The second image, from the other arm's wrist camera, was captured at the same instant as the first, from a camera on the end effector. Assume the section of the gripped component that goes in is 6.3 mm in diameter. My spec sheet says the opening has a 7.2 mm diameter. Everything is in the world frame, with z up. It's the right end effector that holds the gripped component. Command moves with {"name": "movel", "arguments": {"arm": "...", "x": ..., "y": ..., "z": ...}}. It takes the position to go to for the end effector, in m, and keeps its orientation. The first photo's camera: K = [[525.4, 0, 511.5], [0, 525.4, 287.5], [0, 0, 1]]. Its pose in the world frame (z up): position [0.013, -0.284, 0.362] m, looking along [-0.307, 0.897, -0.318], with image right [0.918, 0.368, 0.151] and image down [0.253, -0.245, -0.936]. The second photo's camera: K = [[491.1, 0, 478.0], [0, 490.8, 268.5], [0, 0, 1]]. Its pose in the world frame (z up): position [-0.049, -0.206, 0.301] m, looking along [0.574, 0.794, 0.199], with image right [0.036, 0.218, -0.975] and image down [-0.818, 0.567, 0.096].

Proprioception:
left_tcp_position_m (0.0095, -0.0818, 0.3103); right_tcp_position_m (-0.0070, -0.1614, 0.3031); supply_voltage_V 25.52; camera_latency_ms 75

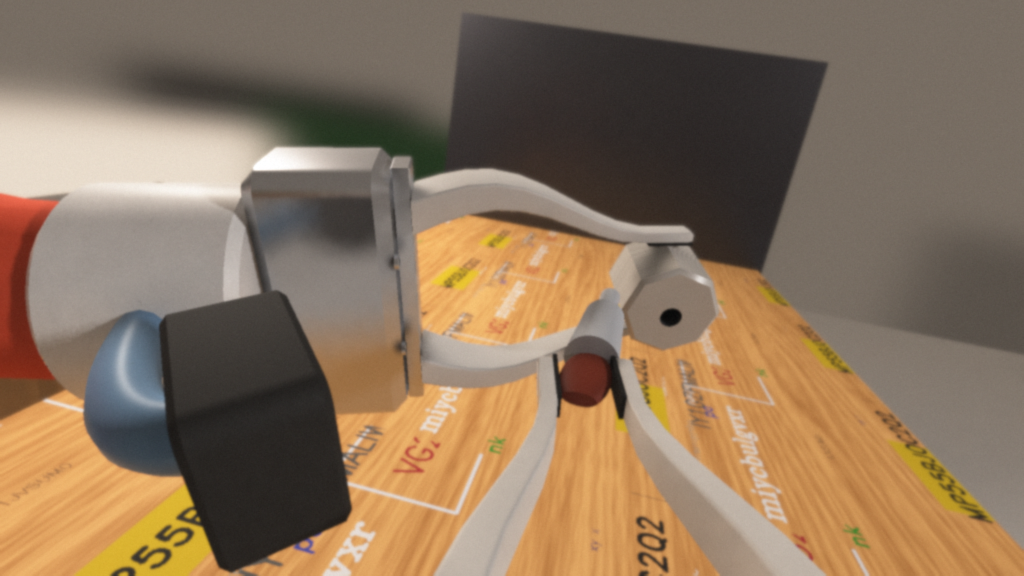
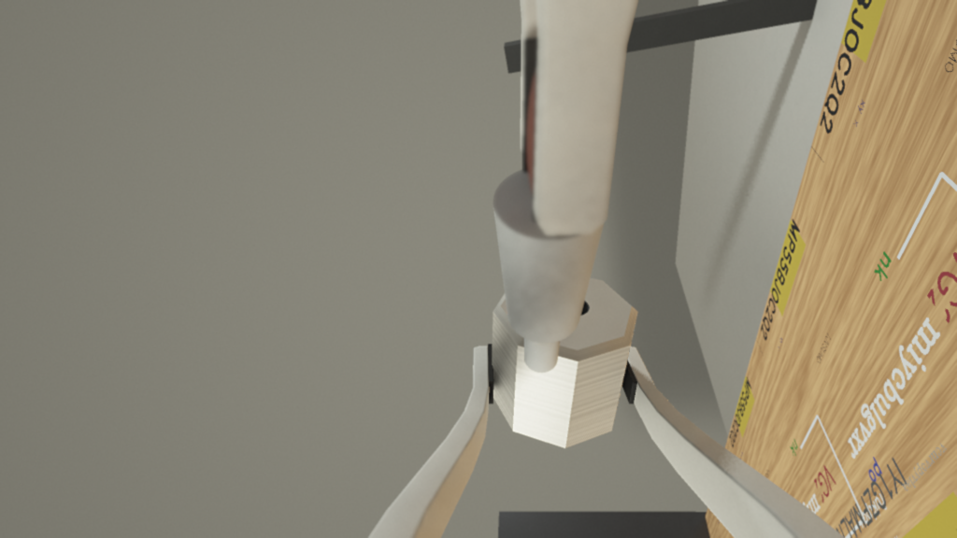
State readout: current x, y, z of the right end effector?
(-0.0070, -0.1614, 0.3031)
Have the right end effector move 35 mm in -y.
{"name": "movel", "arguments": {"arm": "right", "x": -0.0070, "y": -0.1964, "z": 0.3031}}
